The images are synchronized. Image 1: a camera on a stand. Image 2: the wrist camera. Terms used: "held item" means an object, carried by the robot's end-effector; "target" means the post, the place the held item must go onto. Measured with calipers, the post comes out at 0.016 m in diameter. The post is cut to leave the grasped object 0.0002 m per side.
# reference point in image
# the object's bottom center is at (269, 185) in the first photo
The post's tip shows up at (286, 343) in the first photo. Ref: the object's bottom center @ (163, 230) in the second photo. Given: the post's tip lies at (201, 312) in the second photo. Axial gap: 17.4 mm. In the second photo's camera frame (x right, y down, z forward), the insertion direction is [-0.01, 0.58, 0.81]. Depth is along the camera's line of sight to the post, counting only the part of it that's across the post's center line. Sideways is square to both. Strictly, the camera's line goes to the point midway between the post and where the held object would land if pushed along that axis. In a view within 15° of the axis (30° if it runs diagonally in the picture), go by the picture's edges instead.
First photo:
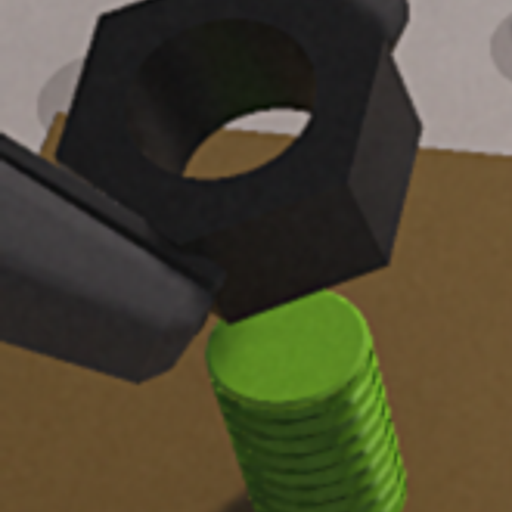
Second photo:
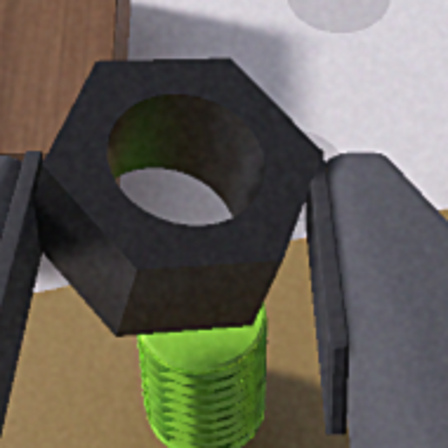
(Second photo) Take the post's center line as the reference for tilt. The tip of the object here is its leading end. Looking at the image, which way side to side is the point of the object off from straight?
Left

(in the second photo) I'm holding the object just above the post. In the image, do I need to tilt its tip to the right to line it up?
Yes

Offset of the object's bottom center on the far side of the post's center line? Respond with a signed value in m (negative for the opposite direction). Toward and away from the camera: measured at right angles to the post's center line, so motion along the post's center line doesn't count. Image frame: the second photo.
+0.0003

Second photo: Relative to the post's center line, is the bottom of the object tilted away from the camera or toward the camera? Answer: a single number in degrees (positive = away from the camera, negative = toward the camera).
+1
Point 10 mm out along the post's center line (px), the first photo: (265, 271)
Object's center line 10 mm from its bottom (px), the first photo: (234, 121)
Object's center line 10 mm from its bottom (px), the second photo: (180, 177)
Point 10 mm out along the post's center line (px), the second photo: (199, 267)
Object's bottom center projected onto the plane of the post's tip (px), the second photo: (169, 312)
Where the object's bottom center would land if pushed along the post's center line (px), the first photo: (306, 315)
